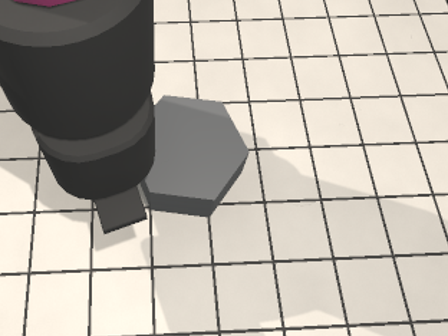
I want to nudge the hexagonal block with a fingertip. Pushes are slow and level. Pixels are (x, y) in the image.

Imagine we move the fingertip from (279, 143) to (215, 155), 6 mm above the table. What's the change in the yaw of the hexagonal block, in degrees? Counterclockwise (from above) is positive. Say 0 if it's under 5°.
0
